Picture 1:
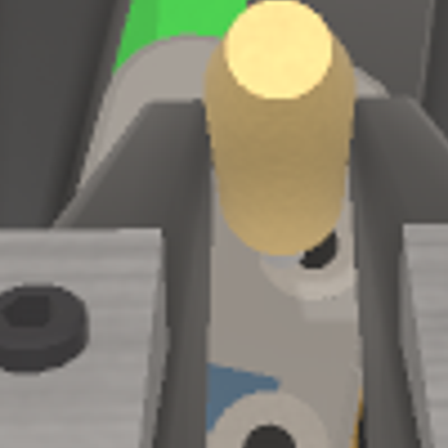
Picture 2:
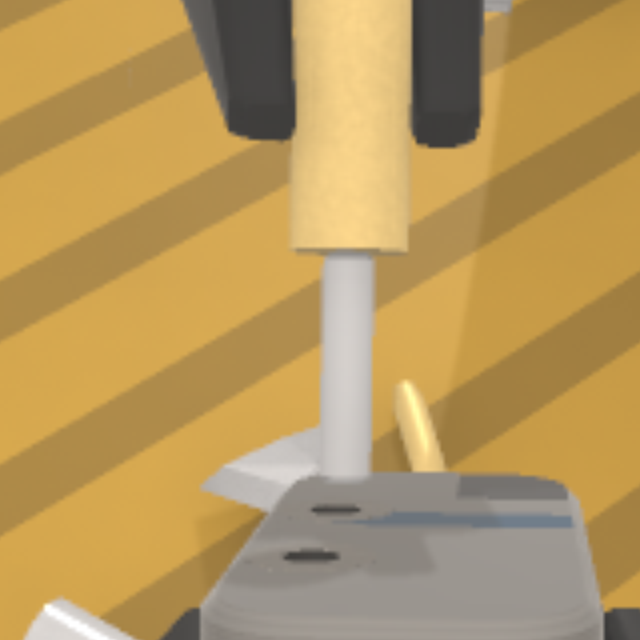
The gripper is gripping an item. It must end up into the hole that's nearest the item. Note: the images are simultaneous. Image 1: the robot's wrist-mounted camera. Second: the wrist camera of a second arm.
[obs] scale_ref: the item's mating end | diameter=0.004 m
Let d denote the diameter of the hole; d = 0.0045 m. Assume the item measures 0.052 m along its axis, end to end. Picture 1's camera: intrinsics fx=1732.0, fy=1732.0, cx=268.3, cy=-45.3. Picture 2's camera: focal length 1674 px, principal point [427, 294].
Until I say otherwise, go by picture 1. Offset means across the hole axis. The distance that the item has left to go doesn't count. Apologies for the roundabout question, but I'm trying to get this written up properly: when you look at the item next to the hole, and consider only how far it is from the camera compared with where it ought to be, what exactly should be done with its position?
Move it farther from the camera
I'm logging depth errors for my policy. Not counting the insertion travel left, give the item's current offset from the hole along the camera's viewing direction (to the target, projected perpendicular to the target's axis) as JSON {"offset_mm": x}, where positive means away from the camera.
{"offset_mm": -2.3}
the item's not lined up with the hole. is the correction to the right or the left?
to the right
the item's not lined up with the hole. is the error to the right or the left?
to the left
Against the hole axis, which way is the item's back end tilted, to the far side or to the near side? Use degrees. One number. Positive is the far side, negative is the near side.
-6.4
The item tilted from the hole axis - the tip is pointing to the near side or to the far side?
Far side
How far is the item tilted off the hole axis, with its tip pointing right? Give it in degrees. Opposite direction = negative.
0.9
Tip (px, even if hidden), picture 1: [282, 246]
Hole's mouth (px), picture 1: [313, 244]
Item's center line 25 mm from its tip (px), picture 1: [281, 169]
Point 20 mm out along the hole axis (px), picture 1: [322, 160]
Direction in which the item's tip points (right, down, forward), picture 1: [0.01, 0.38, 0.93]
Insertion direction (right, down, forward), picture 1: [-0.01, 0.48, 0.88]
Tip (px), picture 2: [344, 483]
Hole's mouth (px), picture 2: [310, 556]
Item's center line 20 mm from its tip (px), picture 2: [349, 226]
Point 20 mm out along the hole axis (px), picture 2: [311, 295]
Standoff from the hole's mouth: 5.2 mm
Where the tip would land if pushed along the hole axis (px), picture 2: [344, 550]
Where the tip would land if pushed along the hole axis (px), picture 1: [281, 266]
